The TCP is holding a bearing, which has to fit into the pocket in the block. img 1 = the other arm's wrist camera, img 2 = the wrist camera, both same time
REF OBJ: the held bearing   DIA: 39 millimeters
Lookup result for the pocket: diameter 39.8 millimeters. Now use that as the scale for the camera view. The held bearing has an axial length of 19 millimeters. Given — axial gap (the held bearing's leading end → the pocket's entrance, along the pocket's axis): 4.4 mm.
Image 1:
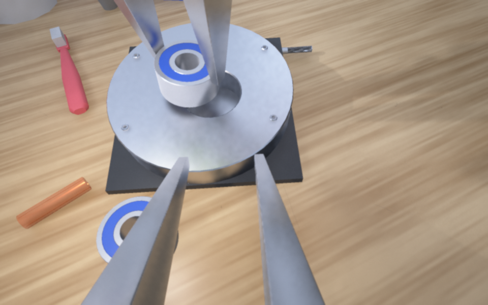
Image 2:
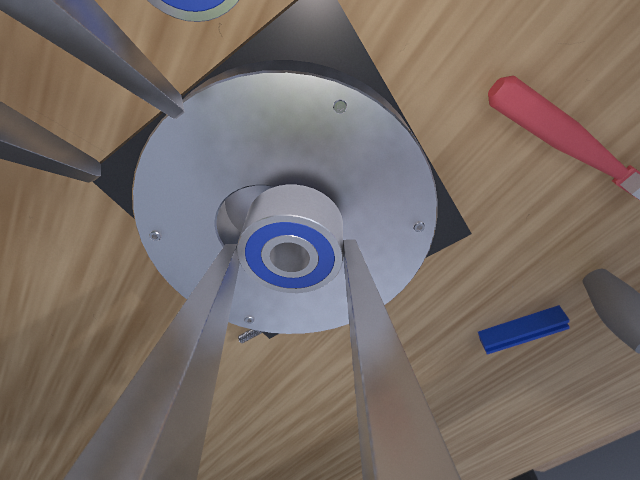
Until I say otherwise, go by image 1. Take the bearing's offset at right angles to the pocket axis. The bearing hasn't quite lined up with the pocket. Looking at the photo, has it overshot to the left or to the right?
It has overshot to the left.
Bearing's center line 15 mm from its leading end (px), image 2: (291, 250)
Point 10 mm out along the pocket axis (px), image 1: (209, 81)
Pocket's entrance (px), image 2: (264, 229)
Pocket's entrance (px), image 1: (211, 91)
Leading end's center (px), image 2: (295, 225)
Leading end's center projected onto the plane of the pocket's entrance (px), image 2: (295, 220)
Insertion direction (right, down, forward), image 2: [-0.02, -0.55, 0.83]
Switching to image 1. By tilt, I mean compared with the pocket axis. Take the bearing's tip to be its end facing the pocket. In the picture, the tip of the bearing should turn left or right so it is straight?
right
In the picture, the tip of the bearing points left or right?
left
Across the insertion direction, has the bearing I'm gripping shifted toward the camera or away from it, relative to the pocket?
It has shifted away from the camera.
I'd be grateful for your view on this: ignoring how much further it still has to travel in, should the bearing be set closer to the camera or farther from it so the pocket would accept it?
closer
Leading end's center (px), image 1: (190, 83)
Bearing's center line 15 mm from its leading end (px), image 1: (187, 66)
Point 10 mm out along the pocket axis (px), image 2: (261, 242)
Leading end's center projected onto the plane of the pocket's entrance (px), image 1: (191, 88)
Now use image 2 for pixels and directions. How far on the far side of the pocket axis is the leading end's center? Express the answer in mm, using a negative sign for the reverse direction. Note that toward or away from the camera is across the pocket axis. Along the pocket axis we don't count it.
-6.6
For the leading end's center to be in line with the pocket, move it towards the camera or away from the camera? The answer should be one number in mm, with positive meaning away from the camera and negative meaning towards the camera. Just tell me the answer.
6.6
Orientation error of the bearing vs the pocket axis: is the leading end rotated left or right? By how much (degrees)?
Right, 2.5 deg
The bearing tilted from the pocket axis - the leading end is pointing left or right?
Right
